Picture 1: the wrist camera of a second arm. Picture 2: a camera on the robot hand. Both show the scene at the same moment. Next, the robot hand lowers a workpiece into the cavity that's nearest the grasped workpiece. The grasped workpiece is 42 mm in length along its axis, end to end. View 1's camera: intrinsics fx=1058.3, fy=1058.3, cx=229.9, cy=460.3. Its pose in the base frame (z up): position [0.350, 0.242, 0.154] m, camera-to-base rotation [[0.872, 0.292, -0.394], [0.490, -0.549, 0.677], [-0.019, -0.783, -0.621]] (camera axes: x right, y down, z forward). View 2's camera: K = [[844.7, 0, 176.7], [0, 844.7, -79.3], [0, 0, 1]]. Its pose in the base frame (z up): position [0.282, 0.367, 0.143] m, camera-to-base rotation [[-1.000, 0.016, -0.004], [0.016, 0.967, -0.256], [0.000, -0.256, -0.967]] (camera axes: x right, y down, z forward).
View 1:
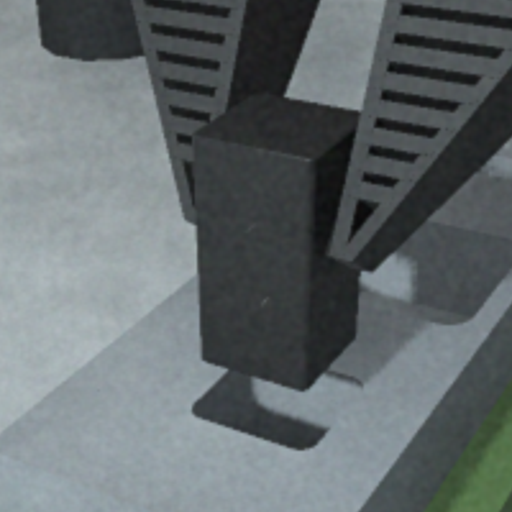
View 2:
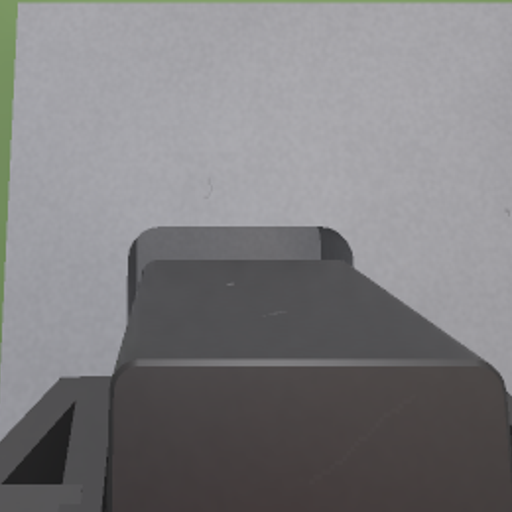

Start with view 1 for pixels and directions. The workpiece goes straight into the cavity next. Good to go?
Yes. It's lined up and straight, so slide it straight in.
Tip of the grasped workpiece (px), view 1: [279, 348]
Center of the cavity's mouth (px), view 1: [278, 397]
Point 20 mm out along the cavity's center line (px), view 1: [279, 305]
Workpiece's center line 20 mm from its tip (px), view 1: [281, 249]
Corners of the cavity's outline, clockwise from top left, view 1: [183, 413], [252, 347], [369, 382], [308, 454]
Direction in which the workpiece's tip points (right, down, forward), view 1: [0.02, 0.78, 0.62]
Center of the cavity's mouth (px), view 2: [242, 349]
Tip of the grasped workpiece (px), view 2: [249, 376]
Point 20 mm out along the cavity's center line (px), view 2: [258, 401]
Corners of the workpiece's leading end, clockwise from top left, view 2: [141, 259], [353, 259], [365, 501], [139, 501]
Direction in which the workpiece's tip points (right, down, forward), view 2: [0.00, 0.25, 0.97]
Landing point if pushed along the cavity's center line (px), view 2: [241, 350]
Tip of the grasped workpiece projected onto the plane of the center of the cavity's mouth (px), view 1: [279, 397]
